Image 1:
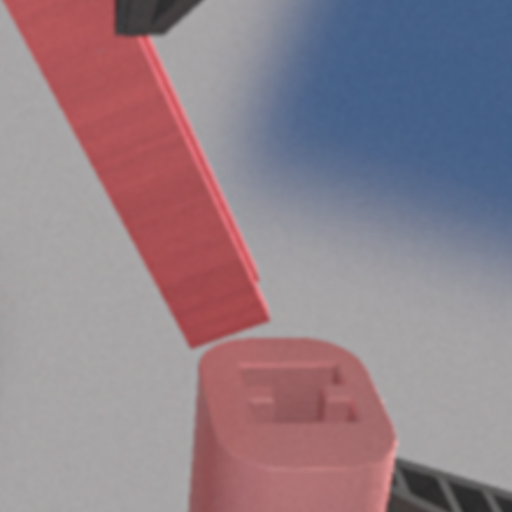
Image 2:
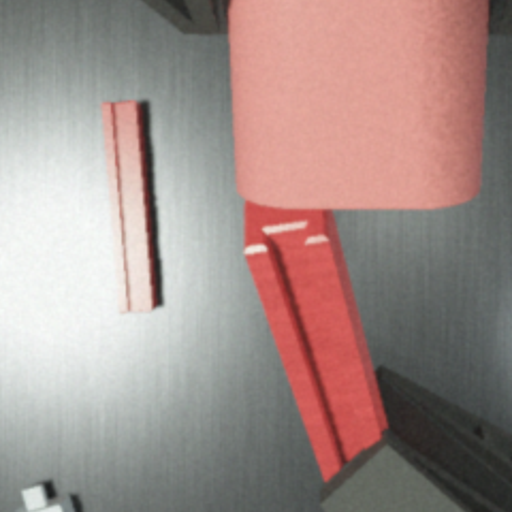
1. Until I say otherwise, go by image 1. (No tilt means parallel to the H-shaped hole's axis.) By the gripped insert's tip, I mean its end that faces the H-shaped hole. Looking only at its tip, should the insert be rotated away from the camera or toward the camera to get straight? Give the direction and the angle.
Toward the camera, 16°
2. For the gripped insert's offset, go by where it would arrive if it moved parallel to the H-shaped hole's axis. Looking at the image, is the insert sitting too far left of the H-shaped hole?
Yes
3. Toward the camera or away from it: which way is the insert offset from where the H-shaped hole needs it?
Away
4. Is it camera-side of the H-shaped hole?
No.
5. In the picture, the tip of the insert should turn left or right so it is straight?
left
